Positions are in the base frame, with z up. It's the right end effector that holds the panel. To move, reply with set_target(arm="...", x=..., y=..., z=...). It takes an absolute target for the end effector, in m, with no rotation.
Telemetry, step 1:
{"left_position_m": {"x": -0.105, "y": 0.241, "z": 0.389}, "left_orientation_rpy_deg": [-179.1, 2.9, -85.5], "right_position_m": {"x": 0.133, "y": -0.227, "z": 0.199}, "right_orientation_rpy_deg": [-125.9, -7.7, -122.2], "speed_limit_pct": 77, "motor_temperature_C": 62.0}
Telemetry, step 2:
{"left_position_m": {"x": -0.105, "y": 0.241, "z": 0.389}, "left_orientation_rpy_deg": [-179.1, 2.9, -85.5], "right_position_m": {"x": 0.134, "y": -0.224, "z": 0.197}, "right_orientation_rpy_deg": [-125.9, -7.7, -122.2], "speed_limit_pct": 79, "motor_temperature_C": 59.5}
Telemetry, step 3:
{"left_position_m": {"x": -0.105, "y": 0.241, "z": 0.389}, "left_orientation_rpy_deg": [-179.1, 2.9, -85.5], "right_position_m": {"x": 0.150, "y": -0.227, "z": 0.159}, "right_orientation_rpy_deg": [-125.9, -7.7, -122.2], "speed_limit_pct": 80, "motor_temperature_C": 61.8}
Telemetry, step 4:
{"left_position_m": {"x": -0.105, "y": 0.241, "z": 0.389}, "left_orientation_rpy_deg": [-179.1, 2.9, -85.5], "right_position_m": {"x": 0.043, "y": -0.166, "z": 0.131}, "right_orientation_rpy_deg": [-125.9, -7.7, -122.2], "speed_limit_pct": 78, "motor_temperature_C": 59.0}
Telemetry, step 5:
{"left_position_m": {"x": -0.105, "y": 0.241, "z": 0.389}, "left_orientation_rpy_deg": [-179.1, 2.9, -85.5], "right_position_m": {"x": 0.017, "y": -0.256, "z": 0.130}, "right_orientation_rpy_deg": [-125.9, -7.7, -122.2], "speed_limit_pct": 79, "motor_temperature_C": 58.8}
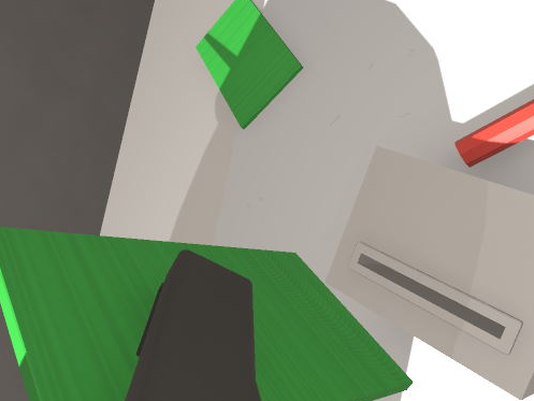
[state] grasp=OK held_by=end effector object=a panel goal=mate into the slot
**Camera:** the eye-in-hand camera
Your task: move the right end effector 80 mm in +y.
set_target(arm="right", x=0.017, y=-0.176, z=0.130)
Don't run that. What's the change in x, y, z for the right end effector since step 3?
{"x": -0.133, "y": -0.029, "z": -0.029}
